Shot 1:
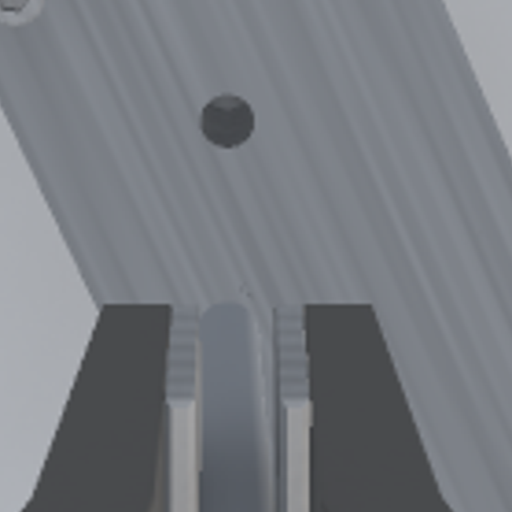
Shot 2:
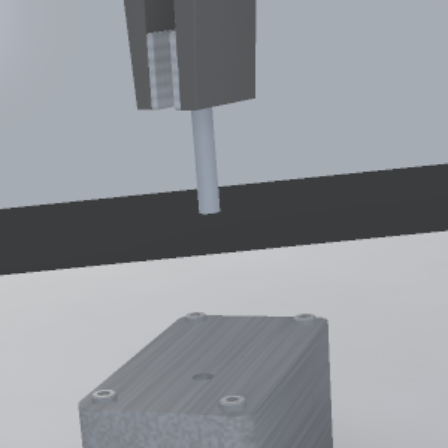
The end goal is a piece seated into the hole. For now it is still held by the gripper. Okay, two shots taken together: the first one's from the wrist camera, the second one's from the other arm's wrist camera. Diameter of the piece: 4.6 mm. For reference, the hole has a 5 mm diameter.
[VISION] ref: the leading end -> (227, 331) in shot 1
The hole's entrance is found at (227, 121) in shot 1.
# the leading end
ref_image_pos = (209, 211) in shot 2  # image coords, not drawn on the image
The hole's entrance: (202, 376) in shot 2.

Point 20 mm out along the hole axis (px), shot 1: (228, 187)
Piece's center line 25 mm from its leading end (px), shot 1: (234, 473)
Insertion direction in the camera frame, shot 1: [-0.01, -0.18, 0.98]
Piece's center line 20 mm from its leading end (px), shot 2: (202, 121)
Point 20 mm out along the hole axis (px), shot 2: (196, 292)
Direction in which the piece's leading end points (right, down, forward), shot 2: [0.11, 0.96, 0.27]
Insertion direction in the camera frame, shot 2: [0.10, 0.95, 0.29]
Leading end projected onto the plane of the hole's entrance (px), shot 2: (220, 369)
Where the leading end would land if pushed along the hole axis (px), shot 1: (226, 184)
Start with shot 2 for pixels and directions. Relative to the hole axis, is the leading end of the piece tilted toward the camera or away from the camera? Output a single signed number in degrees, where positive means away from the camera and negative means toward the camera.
-1
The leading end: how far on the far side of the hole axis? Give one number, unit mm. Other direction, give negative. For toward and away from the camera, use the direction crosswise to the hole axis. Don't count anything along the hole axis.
4
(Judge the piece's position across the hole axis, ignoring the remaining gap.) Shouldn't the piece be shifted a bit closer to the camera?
Yes
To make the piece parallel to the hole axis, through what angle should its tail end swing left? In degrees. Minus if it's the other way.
-1
